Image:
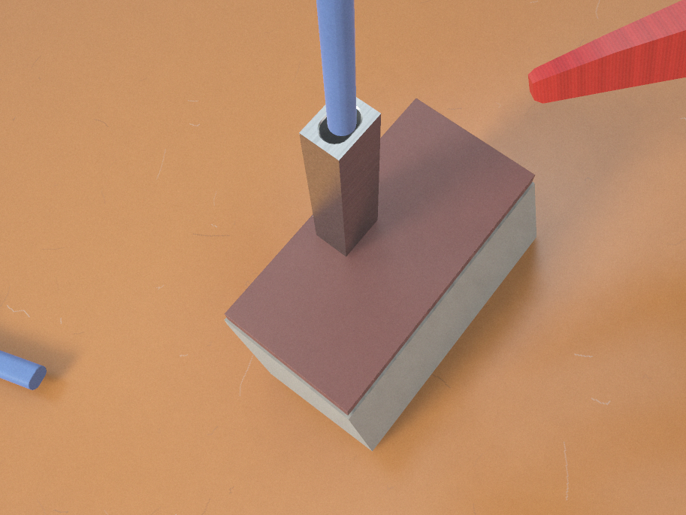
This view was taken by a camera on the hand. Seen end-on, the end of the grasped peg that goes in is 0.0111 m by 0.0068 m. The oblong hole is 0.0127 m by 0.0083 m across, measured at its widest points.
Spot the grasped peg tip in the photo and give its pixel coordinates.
[341, 116]

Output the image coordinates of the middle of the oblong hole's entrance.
[340, 123]

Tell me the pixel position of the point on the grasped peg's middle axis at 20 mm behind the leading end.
[339, 61]

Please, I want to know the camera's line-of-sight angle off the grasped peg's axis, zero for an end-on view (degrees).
33.3

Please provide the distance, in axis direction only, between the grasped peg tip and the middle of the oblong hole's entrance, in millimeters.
17

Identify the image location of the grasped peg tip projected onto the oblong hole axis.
[337, 84]

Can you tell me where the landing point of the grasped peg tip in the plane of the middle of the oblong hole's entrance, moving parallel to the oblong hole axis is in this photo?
[344, 152]

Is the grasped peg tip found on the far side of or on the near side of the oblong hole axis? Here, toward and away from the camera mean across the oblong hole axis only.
near side

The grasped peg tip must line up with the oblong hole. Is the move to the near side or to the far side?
far side

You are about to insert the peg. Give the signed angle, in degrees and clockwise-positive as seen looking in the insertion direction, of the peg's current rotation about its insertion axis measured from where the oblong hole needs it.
-38.6°

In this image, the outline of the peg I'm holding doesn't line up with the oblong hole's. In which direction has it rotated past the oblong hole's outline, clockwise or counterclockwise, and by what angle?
Counterclockwise, 38.6°.

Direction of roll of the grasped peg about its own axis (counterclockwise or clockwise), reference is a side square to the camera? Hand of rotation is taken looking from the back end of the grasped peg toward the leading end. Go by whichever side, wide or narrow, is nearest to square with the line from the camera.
clockwise
